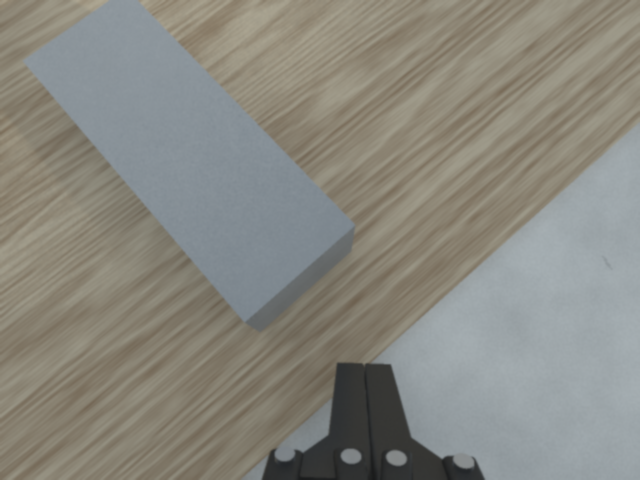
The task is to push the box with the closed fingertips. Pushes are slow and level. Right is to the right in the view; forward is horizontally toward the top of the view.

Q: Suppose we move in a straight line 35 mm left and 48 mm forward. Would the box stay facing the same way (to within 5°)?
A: Yes.
